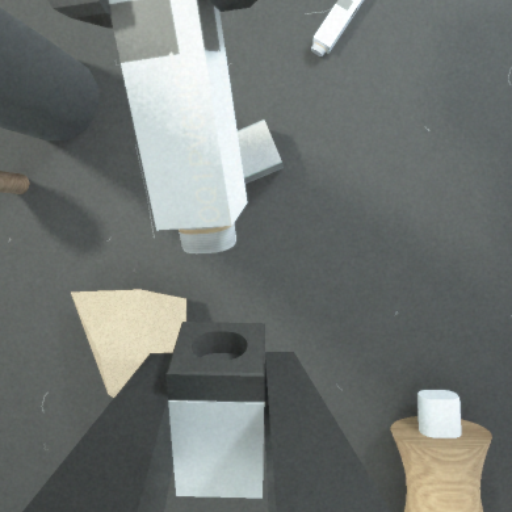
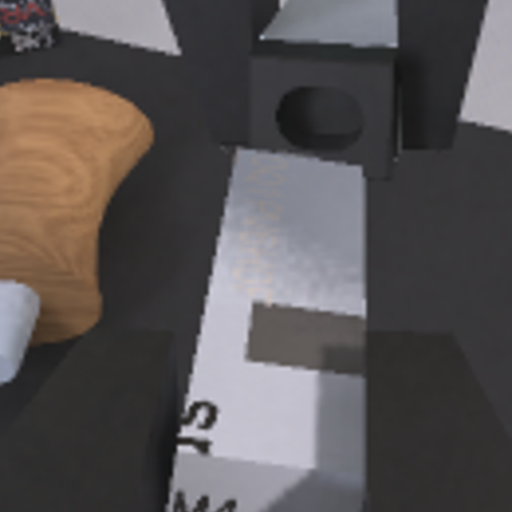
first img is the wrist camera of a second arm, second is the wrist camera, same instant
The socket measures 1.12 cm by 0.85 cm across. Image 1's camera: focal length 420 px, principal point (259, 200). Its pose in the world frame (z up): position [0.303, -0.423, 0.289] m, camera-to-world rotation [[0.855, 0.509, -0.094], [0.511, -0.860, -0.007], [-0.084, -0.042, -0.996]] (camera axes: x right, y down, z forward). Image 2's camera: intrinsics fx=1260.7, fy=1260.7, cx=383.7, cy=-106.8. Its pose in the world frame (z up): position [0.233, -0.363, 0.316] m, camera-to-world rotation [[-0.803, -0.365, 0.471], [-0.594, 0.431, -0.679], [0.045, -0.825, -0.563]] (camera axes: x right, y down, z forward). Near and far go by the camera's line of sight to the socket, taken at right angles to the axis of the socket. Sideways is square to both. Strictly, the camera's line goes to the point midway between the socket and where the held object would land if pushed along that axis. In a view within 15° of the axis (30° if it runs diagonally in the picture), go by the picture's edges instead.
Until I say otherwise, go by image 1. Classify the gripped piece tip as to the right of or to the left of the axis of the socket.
left
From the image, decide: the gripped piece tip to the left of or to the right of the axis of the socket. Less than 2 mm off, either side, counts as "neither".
neither
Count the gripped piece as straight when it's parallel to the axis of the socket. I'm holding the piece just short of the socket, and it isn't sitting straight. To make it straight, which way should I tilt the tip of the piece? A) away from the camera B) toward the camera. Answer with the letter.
A
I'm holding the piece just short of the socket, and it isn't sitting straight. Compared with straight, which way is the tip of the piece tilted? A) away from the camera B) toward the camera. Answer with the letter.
B
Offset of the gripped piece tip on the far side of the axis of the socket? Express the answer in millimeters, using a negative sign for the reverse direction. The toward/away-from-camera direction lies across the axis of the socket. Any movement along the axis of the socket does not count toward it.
-2
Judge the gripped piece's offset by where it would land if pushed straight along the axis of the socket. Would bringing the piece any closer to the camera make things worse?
Yes
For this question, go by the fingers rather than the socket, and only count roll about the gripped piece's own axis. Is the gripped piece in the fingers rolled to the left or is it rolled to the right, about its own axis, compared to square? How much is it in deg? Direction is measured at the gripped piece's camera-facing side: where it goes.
9° left
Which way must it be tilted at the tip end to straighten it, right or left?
left
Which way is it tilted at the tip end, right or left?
right
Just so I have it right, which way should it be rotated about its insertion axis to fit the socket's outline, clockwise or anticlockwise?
Anticlockwise
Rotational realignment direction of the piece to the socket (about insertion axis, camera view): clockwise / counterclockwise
counterclockwise
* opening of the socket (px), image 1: (219, 345)
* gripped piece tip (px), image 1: (209, 245)
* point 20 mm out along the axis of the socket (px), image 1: (217, 256)
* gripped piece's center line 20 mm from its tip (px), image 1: (189, 133)
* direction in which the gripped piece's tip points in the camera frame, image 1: [0.13, 0.95, 0.29]
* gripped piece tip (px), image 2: (293, 183)
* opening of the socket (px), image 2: (319, 118)
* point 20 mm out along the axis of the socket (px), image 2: (289, 186)
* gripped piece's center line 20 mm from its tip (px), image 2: (283, 287)
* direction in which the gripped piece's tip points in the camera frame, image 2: [-0.02, -0.25, 0.97]
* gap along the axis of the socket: 23 mm
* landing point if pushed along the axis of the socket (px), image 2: (328, 105)
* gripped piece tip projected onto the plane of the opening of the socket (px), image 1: (213, 351)
